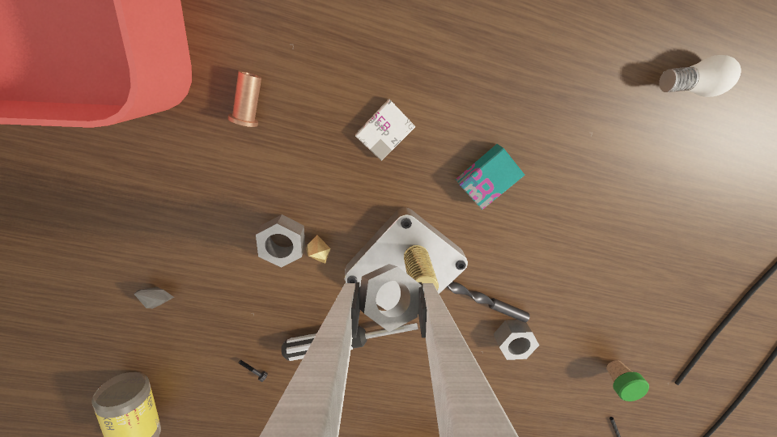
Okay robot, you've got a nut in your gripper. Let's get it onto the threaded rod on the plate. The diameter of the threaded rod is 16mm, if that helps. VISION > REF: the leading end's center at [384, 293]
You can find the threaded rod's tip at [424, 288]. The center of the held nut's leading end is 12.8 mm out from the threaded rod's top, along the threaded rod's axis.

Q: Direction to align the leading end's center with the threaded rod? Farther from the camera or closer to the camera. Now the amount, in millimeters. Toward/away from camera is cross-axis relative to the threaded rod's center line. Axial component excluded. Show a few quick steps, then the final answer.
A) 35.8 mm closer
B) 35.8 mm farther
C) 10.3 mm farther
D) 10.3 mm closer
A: Leading end at [384, 293], threaded rod at [424, 288]
Gap along the axis ≈ 12.8 mm
Pushed straight on, it lands at [383, 279]
Its miss has a component of 16.1 px closer to the camera
Scale that way ≈ 1.57 px/mm
Offset = 16.1 / 1.57 = 10.3 mm
=> C
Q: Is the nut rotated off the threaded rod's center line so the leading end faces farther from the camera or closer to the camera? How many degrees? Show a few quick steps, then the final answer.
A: Leading end at [384, 293]
10 mm back along its center line: [391, 297]
If it were straight, that would be at [385, 307]
The difference has a component of 6.6 px closer to the camera
At about 1.75 px/mm, that's 6.6 / 1.75 = 3.8 mm
Its back end leans asin(3.8 / 10) = 22° that way, so its leading end points farther from the camera
=> Farther, 22°
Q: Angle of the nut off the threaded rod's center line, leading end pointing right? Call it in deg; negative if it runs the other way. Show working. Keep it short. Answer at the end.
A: Leading end at [384, 293]
10 mm back along its center line: [391, 297]
If it were straight, that would be at [385, 307]
The difference has a component of 6.8 px right
At about 2.16 px/mm, that's 6.8 / 2.16 = 3.1 mm
Its back end leans asin(3.1 / 10) = 18° that way, so its leading end points left
=> -18
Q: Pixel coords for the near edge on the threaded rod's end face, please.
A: [422, 277]
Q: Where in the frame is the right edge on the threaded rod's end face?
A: [437, 286]
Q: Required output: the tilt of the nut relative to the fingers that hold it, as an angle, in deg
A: 26°
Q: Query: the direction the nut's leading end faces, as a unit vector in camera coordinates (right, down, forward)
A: [-0.30, 0.03, 0.95]
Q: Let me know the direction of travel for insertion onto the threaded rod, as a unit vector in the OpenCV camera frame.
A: [-0.06, -0.42, 0.91]
